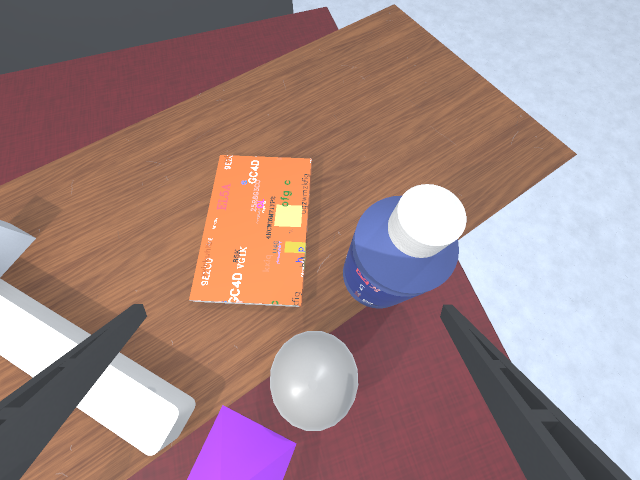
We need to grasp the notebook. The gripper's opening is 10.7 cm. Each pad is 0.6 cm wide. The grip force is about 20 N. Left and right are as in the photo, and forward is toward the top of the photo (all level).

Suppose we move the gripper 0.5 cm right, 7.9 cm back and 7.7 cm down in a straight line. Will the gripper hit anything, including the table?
No.
